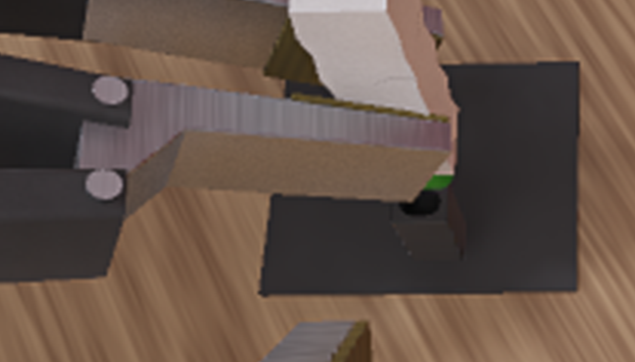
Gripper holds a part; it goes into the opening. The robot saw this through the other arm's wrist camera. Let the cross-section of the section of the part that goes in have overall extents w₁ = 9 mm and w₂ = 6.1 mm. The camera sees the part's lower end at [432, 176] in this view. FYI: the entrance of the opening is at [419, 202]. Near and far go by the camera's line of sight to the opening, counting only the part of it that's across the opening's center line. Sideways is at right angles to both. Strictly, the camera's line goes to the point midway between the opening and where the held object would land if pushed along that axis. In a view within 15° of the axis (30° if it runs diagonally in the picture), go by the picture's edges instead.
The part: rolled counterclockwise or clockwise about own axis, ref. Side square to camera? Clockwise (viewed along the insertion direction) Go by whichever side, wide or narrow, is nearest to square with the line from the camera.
clockwise
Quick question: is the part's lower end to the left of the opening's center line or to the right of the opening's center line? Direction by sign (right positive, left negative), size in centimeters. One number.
0.5
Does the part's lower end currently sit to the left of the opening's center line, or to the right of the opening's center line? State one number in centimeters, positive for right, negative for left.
0.5
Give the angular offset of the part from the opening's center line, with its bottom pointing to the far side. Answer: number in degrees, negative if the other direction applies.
0
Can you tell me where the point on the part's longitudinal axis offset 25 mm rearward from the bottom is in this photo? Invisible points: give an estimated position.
[406, 119]
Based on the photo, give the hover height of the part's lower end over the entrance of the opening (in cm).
1.2
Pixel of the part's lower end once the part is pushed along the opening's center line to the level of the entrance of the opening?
[442, 199]
